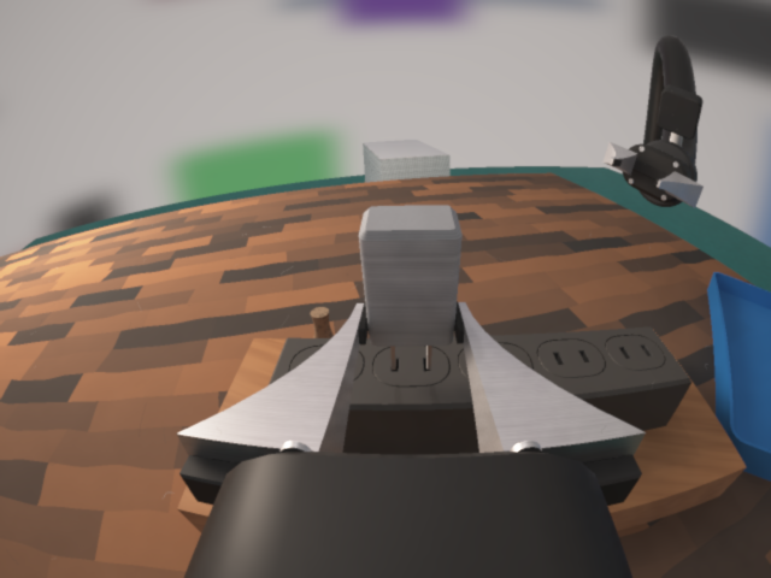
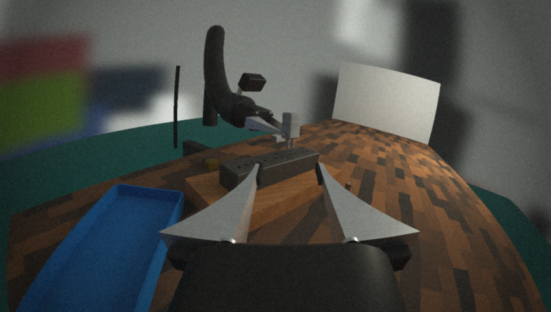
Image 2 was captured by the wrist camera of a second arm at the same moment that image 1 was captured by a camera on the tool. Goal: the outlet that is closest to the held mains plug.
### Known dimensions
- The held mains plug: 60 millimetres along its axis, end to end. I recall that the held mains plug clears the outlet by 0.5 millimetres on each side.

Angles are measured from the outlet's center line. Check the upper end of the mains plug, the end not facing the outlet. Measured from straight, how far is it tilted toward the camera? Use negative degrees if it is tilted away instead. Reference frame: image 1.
7°

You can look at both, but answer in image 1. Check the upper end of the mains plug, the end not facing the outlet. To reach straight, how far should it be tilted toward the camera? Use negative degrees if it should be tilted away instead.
-7°

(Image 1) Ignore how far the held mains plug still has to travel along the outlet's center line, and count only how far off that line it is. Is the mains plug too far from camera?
No
